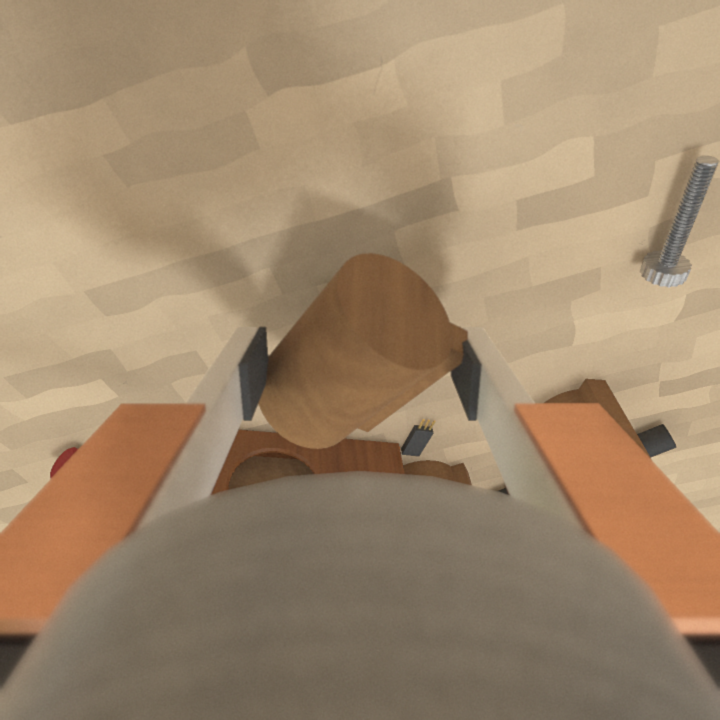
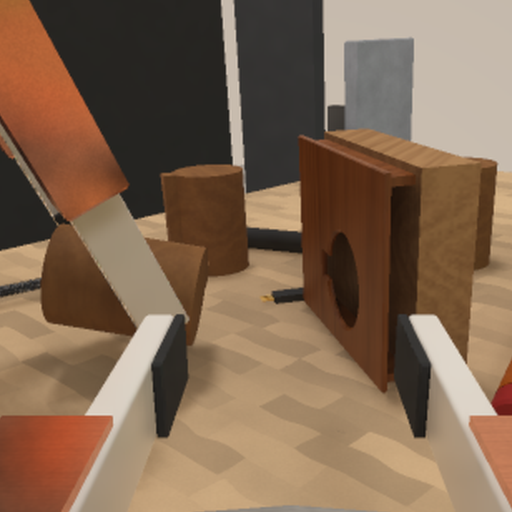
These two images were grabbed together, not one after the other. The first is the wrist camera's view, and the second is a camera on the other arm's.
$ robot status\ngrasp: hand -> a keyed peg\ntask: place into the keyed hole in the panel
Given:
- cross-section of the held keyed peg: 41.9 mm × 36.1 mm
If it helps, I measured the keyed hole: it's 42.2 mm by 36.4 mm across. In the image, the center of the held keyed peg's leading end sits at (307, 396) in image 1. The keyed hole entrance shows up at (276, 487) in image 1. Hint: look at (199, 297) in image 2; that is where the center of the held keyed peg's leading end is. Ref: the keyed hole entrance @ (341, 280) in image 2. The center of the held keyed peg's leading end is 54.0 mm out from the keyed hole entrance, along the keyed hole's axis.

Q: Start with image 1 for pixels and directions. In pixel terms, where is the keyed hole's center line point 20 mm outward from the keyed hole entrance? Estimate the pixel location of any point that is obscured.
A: (284, 457)

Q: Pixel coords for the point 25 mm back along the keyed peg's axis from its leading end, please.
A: (346, 359)

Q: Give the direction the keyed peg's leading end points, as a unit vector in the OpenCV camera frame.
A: [-0.53, 0.49, 0.69]

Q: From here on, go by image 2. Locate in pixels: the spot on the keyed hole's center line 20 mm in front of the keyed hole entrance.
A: (290, 287)

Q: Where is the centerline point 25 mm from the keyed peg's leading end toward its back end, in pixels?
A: (130, 285)

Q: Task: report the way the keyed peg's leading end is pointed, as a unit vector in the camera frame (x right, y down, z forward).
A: [0.99, 0.16, 0.05]

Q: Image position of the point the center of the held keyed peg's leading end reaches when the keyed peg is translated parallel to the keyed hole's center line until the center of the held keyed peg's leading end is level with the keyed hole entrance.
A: (340, 279)

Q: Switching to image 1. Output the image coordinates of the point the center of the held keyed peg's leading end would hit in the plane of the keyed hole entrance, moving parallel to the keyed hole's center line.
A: (281, 487)

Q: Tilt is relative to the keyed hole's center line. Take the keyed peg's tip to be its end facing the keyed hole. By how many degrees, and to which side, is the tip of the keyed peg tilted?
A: 18° to the left

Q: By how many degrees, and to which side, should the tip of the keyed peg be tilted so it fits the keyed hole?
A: 18° to the right

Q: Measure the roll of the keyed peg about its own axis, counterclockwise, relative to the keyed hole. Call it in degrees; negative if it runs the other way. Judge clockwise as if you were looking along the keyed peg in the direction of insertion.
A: -6

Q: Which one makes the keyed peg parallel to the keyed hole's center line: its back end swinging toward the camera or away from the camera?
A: away

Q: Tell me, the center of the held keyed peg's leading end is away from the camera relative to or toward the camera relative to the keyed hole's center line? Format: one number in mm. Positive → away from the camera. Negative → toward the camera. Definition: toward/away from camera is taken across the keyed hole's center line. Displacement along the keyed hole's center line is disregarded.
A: 0.6
